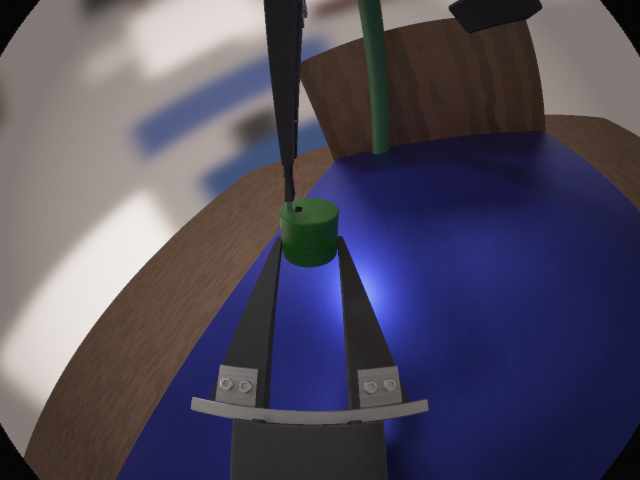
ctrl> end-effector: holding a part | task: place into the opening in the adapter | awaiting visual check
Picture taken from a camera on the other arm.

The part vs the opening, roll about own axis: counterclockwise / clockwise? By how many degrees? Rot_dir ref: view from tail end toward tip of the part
Unclear from this view: somewhere between 10° clockwise and 28° counterclockwise. I'd look again from closer, or from another side.
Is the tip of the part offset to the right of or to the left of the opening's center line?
left
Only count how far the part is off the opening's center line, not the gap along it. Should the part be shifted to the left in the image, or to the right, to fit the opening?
It should be shifted to the right.
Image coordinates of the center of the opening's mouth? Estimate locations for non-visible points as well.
[298, 209]
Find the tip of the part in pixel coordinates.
[290, 209]
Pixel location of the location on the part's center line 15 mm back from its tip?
[289, 184]
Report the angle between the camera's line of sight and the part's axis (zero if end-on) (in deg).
65
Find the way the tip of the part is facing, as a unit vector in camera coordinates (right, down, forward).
[0.00, 0.84, 0.55]
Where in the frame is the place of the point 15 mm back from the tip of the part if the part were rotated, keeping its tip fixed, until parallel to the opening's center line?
[289, 184]
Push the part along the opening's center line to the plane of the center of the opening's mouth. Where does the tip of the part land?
[290, 209]
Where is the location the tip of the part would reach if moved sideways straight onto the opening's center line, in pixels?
[298, 209]
